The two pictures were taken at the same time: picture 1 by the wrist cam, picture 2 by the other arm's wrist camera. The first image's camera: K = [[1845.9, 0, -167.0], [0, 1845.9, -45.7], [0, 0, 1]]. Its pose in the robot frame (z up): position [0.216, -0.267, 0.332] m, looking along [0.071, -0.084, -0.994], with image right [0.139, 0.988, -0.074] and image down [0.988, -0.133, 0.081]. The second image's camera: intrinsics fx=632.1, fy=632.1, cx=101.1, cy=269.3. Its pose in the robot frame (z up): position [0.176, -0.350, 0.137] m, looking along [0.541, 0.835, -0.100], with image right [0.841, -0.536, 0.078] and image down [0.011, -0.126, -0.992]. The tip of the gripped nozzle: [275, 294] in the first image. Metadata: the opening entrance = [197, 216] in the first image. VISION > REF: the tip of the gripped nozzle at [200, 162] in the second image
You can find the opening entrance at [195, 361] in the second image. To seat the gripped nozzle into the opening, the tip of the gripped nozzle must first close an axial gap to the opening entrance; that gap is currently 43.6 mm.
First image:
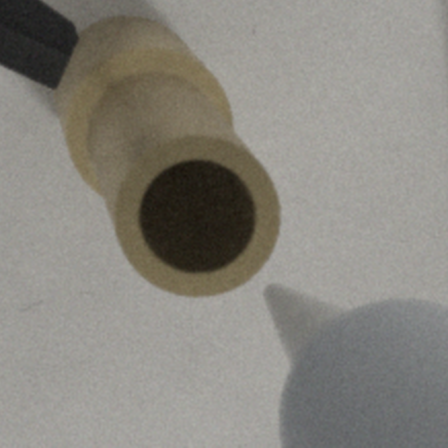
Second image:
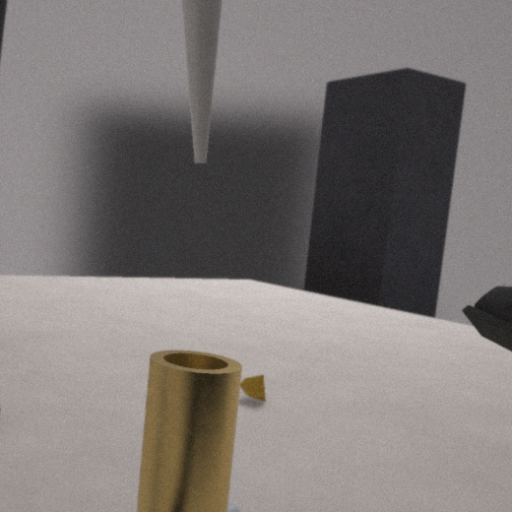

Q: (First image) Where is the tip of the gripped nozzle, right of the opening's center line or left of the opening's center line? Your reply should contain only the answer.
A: right
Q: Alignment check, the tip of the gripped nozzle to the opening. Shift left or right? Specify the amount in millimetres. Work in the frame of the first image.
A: left, 2 mm
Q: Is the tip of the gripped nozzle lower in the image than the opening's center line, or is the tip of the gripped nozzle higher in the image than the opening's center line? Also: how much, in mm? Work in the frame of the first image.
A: higher, 2 mm
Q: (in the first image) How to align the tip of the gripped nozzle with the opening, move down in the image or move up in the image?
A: down
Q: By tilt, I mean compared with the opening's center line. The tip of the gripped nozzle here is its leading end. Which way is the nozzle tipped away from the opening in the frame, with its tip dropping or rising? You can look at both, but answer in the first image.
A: dropping
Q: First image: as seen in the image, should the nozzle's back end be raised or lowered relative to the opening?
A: it should be lowered.
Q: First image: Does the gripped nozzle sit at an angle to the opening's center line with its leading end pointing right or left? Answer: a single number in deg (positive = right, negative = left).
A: 0
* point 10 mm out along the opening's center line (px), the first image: [207, 235]
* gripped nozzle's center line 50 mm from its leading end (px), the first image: [392, 411]
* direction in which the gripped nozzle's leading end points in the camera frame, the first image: [0.07, 0.01, 1.00]
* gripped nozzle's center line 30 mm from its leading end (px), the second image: [201, 19]
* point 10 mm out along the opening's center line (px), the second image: [199, 316]
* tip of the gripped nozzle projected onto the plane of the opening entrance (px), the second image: [182, 358]
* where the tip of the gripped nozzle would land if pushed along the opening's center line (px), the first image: [217, 201]
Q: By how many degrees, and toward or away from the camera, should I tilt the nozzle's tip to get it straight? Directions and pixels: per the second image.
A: 3 degrees, toward the camera.
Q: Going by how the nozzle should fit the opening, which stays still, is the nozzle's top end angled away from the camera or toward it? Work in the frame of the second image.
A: The top end is angled 3 degrees toward the camera.
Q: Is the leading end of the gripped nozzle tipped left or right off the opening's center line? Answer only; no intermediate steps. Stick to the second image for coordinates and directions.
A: right
